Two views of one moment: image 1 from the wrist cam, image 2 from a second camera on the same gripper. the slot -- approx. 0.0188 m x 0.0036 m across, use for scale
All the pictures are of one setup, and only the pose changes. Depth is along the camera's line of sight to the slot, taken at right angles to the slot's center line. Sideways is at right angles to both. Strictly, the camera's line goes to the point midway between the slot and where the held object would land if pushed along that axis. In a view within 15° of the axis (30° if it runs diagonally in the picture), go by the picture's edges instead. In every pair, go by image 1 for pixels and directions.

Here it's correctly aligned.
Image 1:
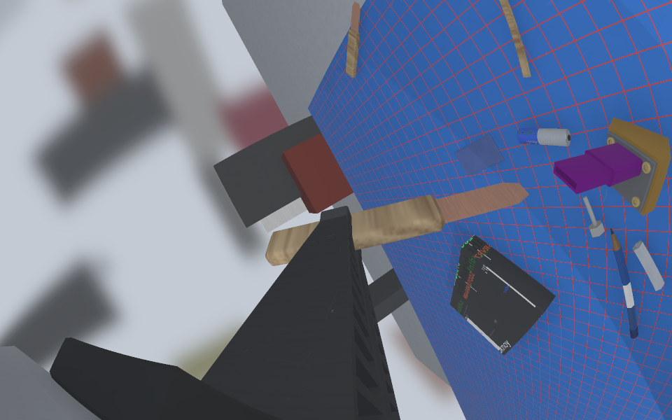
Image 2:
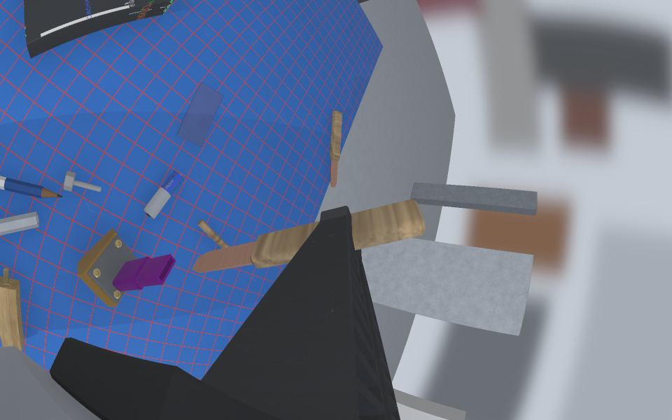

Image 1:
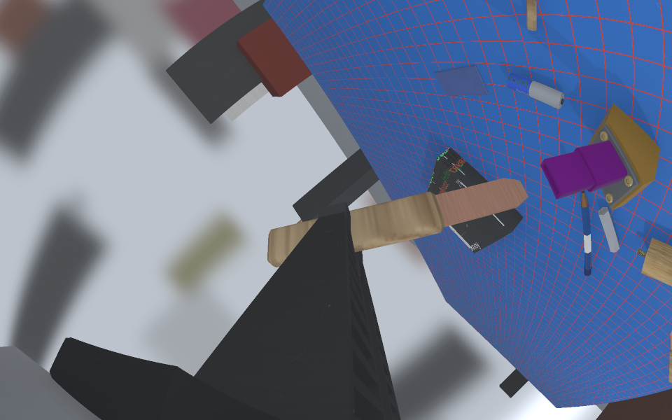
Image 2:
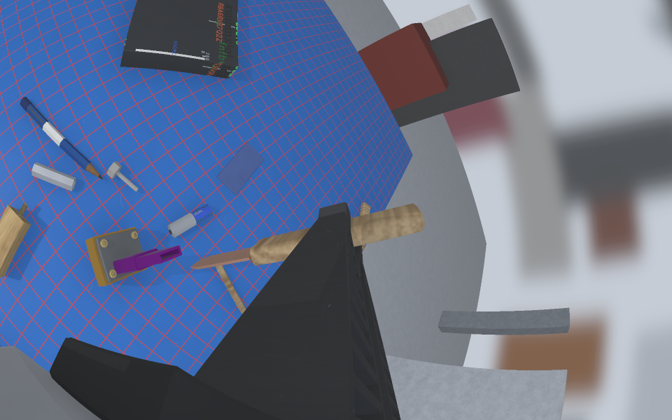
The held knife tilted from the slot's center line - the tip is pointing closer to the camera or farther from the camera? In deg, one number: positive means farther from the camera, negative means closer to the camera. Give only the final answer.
0
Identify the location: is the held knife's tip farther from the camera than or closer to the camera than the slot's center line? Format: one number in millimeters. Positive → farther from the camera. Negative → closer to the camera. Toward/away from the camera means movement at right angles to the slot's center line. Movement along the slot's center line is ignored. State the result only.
-10
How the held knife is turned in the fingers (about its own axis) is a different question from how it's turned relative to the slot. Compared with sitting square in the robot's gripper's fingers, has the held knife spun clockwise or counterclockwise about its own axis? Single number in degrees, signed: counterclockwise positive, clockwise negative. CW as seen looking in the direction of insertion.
-21
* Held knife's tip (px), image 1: [523, 188]

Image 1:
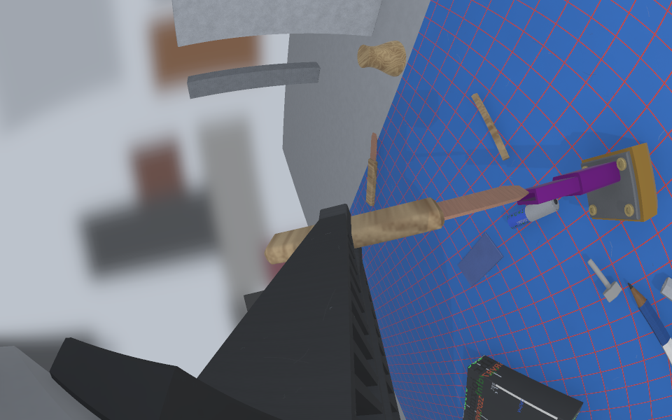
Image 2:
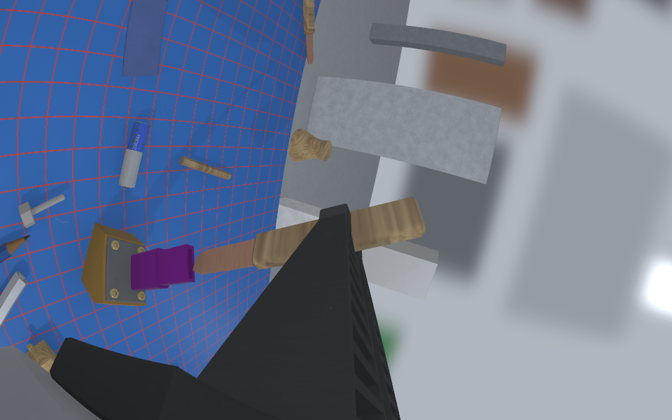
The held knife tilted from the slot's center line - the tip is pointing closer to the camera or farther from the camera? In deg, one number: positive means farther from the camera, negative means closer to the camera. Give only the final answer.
0
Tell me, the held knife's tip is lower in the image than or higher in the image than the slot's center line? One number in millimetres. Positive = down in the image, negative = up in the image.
-4
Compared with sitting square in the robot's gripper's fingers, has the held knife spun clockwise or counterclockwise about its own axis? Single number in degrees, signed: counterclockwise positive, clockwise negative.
13
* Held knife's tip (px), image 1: [523, 189]

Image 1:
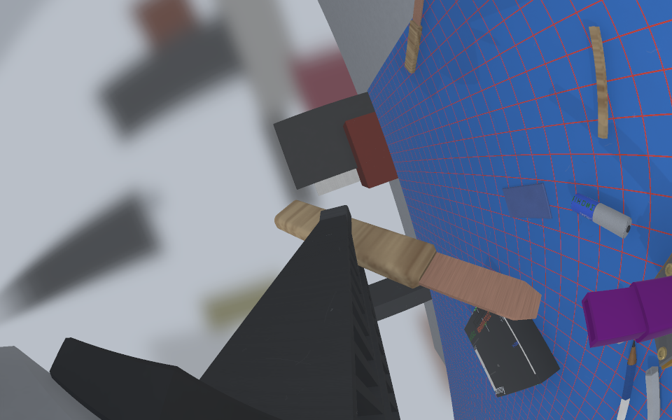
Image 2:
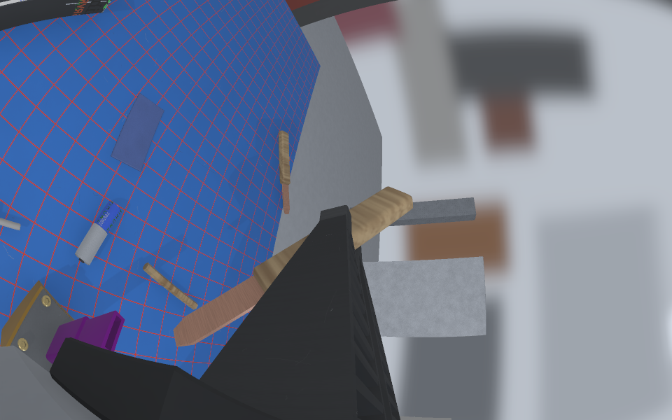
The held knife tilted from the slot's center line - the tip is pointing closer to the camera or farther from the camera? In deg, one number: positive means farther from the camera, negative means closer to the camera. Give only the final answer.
-8
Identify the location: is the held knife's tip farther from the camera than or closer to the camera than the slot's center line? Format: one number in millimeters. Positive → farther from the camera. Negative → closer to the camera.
-11
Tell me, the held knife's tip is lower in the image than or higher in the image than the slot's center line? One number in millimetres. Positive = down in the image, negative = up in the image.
-7
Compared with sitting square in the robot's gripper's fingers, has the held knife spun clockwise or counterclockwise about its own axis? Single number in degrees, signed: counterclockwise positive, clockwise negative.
2
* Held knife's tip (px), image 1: [538, 306]

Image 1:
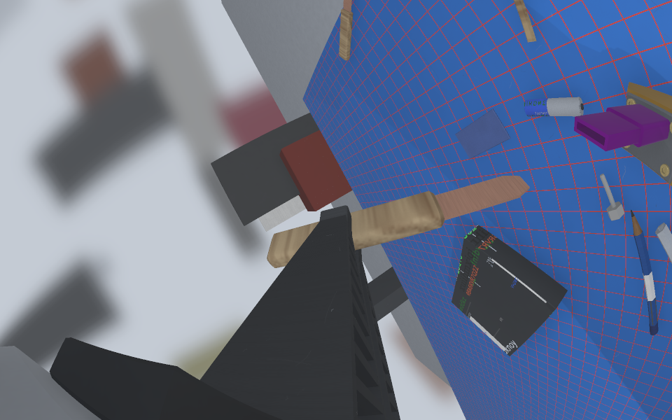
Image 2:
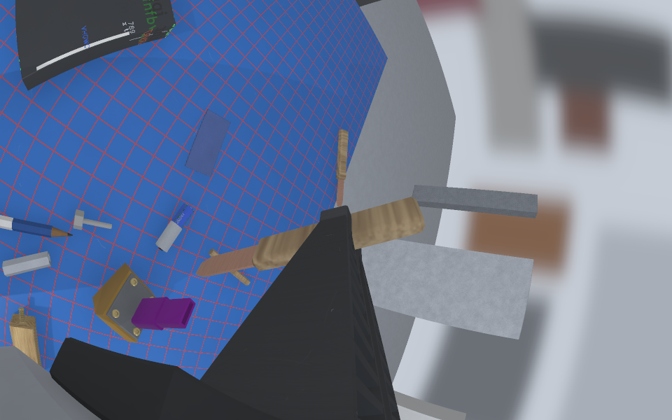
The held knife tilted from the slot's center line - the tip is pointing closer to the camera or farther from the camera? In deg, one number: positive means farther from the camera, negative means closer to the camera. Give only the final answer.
-2
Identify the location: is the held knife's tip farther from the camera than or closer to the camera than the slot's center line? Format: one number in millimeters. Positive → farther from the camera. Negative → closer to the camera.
27
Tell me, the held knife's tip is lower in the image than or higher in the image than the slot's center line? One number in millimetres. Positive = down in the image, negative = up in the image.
14
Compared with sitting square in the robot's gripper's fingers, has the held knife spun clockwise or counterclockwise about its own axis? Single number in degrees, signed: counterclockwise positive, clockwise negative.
-2
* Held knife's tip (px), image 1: [524, 181]
